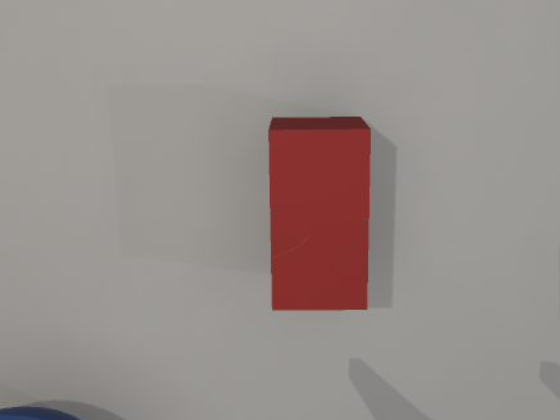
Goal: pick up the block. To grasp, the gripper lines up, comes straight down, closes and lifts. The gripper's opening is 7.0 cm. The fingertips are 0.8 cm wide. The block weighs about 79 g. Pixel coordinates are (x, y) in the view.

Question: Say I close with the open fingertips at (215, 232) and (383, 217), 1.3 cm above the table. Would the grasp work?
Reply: Yes.
